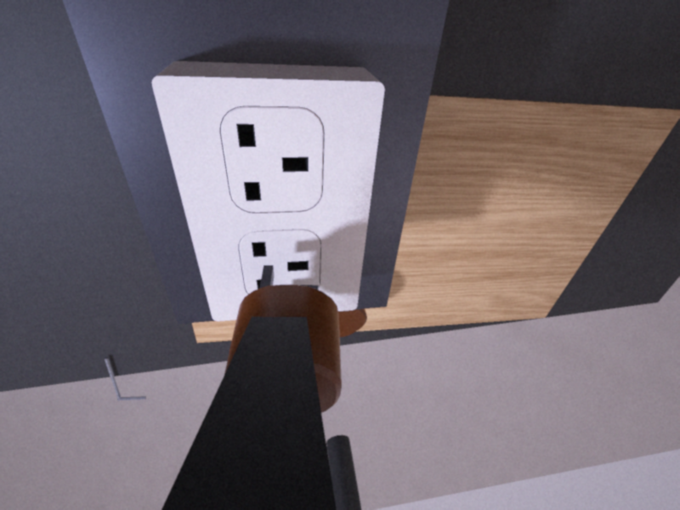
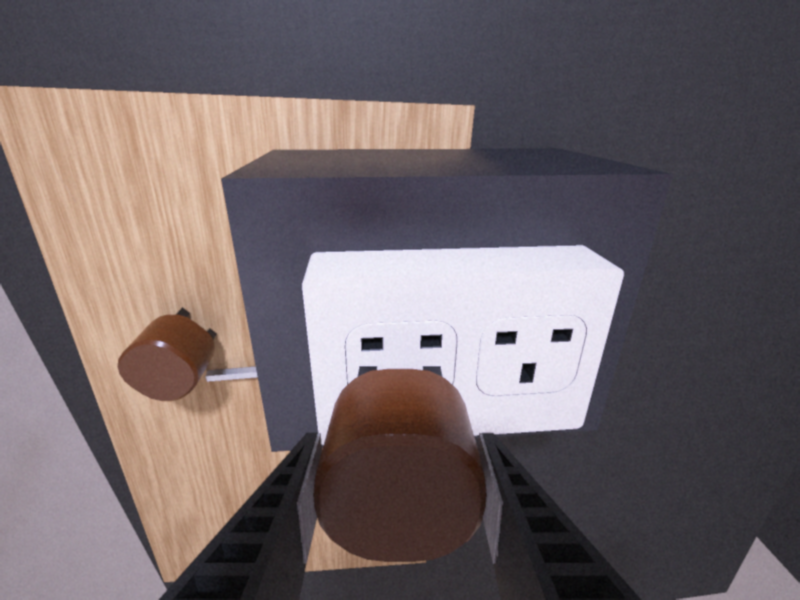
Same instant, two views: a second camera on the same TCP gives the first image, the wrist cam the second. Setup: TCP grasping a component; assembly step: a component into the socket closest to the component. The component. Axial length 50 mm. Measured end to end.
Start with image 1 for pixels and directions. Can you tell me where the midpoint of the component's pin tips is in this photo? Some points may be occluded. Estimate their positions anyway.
(292, 286)
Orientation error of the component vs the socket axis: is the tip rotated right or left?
Right
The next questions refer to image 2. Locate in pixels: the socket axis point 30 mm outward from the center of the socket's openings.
(411, 419)
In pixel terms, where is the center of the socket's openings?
(401, 364)
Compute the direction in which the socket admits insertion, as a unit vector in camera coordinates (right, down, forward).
[-0.09, -0.44, 0.89]
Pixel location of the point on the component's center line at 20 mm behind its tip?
(399, 429)
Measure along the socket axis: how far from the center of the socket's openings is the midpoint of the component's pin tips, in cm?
1.21 cm
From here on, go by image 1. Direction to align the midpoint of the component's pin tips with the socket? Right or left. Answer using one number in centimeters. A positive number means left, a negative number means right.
0.42
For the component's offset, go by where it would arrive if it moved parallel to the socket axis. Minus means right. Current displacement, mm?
-4.2 mm
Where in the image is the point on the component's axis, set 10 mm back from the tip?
(290, 304)
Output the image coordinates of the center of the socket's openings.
(281, 267)
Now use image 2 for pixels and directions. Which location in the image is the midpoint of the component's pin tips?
(399, 393)
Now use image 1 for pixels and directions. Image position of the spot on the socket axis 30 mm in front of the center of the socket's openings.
(284, 314)
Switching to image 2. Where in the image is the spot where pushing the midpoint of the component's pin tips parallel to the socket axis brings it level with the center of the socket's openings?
(397, 373)
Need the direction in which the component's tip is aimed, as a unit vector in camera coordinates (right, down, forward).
[0.00, -0.33, 0.94]
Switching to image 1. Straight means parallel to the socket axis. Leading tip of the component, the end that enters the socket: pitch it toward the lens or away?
Away
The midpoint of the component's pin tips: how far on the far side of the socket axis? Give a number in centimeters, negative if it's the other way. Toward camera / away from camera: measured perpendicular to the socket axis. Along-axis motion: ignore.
0.18
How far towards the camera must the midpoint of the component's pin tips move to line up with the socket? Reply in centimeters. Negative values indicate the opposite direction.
0.18
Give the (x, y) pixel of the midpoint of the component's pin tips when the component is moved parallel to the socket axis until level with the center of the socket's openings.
(291, 269)
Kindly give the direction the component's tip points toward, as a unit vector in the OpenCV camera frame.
[-0.04, -0.69, 0.72]
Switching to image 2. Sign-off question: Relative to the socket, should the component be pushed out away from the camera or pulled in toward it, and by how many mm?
In toward the camera, 3.9 mm
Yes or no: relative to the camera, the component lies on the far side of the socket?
Yes
